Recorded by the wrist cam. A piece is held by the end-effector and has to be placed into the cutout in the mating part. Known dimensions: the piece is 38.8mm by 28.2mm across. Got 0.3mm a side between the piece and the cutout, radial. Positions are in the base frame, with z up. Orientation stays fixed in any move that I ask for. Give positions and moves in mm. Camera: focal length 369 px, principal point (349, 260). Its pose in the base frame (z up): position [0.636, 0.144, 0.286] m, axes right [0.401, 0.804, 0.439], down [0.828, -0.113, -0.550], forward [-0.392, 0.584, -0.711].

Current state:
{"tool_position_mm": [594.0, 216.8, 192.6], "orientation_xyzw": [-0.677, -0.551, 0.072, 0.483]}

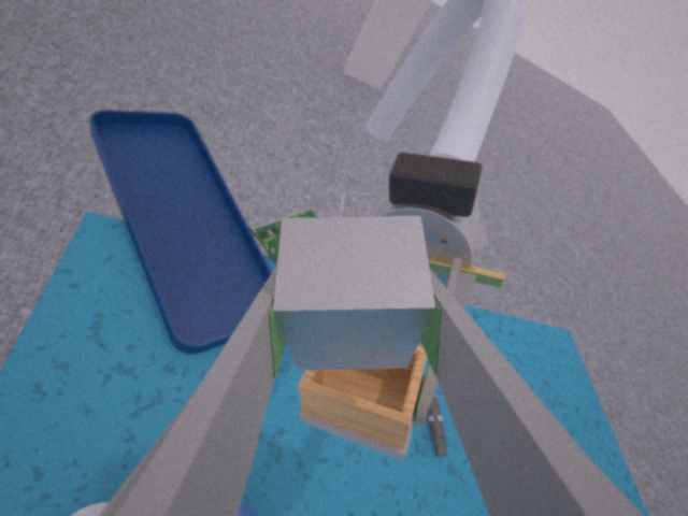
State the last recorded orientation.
[-0.677, -0.551, 0.072, 0.483]

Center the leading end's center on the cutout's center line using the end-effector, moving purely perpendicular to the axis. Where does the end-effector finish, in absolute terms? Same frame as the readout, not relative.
[592.7, 224.4, 194.7]

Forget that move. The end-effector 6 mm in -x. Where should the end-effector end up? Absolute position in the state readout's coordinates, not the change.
[588.0, 216.8, 192.6]
